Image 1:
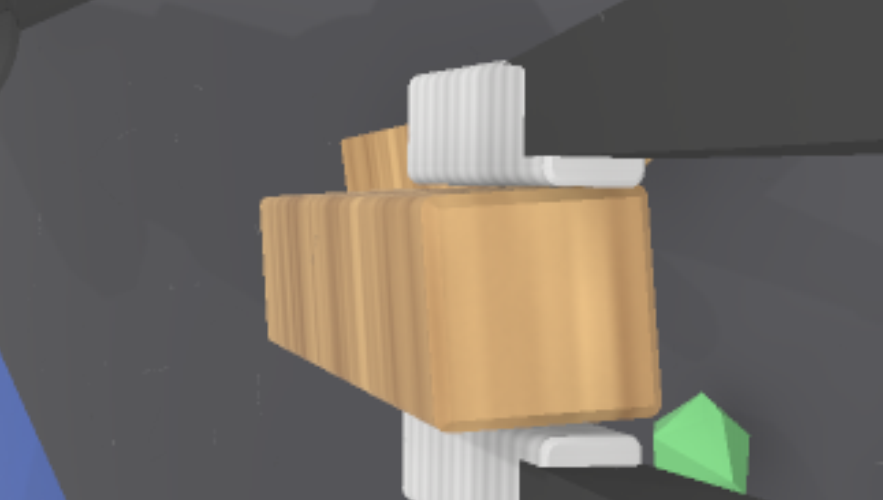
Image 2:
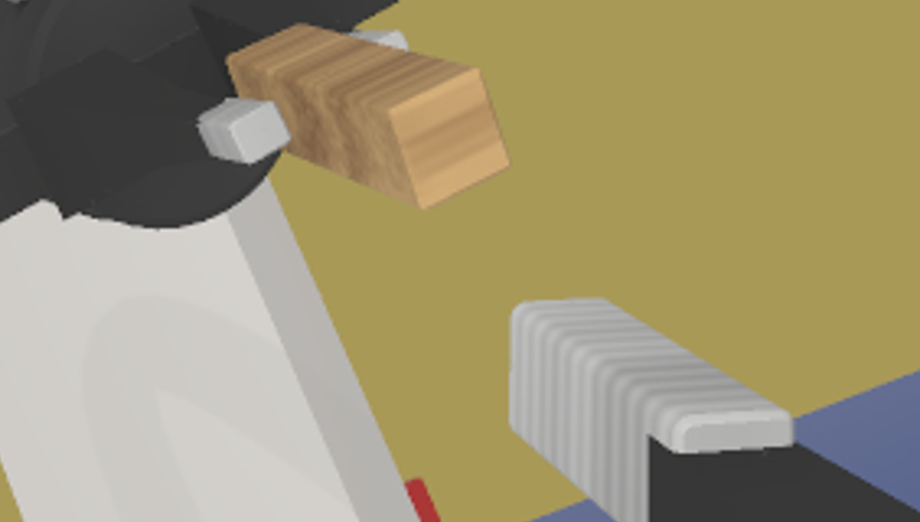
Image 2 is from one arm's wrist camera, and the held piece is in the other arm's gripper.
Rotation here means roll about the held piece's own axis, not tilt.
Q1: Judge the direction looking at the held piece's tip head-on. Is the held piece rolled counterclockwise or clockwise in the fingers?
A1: Clockwise
